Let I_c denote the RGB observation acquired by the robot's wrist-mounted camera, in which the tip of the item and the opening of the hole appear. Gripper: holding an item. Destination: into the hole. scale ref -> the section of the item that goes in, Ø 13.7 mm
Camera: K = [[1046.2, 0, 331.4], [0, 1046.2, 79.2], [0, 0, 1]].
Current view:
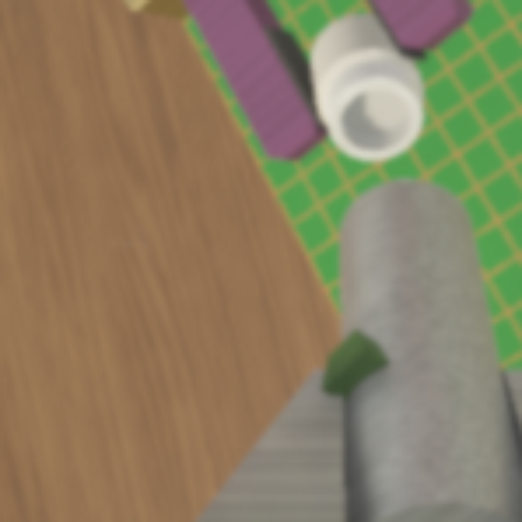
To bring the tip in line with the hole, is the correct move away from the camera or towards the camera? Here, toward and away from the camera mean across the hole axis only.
away
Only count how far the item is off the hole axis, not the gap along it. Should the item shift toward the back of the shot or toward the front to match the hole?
Toward the back
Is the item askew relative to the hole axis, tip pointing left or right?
right
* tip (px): (403, 211)
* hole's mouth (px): (376, 120)
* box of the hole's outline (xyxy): [340, 88, 412, 151]
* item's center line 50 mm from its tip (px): (429, 458)
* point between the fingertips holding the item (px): (420, 388)
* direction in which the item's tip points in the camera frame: [0.00, -0.47, 0.88]
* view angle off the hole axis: 31.3°
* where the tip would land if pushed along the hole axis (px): (376, 103)
